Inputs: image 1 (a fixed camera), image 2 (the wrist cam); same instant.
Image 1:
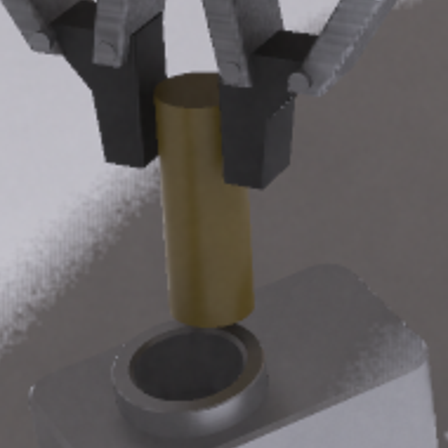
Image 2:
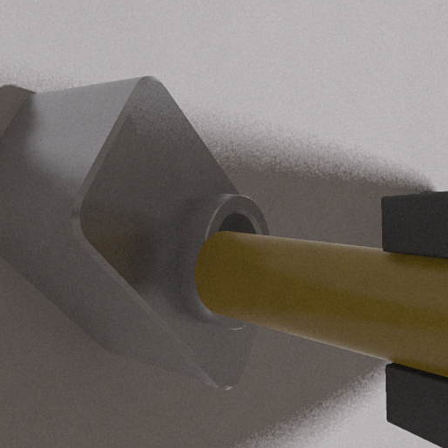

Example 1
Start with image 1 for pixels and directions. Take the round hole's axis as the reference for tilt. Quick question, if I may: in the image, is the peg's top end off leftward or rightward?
It is off 5° rightward.
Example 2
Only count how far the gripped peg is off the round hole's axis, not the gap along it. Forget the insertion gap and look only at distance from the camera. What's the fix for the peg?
Move it toward the camera.
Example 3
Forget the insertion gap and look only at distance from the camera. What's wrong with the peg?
Too far from the camera.
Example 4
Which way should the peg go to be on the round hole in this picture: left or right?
left
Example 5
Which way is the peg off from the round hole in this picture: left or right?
right
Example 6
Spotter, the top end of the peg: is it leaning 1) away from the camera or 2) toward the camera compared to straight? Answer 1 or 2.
1
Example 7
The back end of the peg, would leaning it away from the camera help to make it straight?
No
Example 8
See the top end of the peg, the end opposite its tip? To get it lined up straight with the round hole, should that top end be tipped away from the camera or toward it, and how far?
Toward the camera, 8 degrees.
